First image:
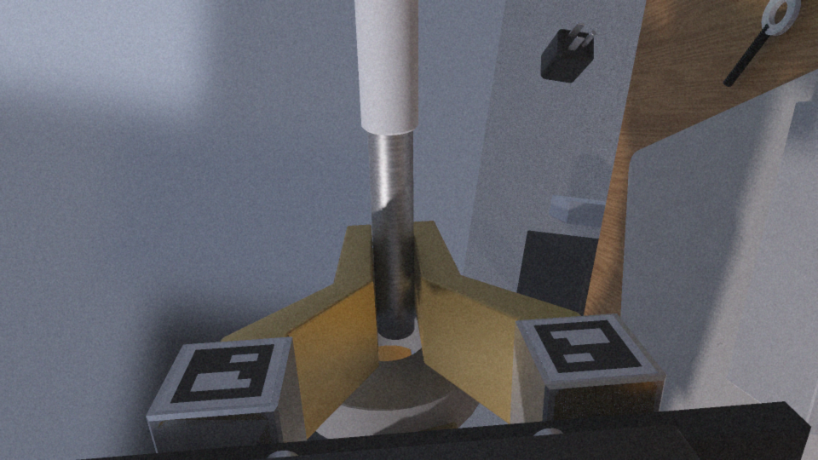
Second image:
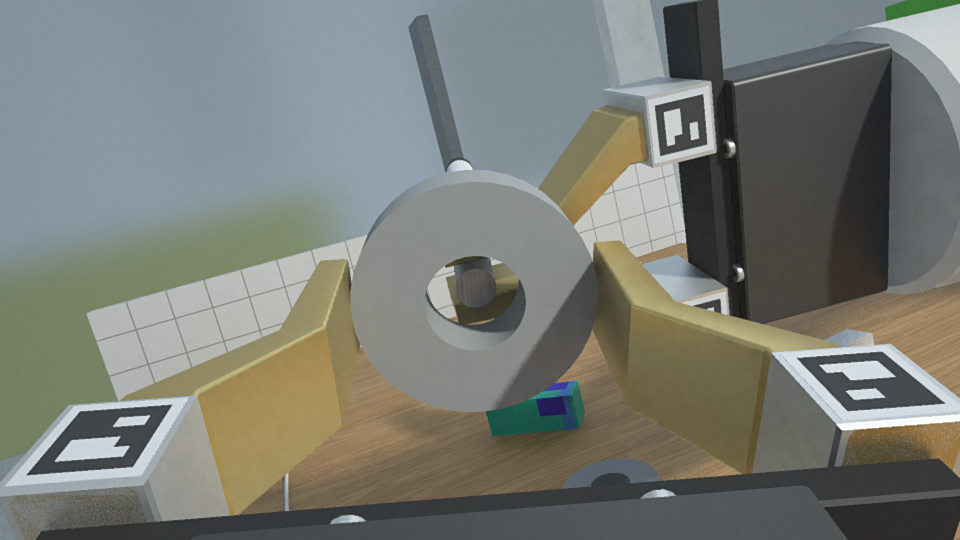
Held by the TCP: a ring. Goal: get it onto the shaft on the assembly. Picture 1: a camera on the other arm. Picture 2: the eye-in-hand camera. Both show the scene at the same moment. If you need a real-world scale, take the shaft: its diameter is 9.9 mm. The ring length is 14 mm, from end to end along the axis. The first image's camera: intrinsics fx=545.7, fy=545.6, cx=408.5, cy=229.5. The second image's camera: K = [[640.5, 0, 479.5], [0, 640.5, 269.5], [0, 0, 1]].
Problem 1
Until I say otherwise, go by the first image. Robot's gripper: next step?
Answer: It's lined up and straight, so slide it straight on.

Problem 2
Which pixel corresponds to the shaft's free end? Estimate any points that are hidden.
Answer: (395, 327)

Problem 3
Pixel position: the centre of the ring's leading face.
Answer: (386, 332)

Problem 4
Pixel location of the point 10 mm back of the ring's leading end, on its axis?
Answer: (388, 361)

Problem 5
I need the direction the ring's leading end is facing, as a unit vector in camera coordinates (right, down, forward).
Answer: [-0.02, -0.88, -0.48]

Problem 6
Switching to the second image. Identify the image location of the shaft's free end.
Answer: (475, 288)

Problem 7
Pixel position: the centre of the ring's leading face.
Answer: (472, 282)

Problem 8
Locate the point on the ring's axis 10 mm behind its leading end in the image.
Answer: (474, 297)

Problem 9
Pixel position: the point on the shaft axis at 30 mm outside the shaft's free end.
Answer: (483, 342)

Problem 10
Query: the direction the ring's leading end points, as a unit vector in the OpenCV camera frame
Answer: [-0.06, -0.33, 0.94]

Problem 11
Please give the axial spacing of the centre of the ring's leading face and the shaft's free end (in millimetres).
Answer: 2 mm

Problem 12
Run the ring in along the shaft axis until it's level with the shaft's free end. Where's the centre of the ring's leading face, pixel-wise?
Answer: (472, 279)

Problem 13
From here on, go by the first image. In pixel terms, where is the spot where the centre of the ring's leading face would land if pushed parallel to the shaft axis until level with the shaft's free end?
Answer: (386, 327)
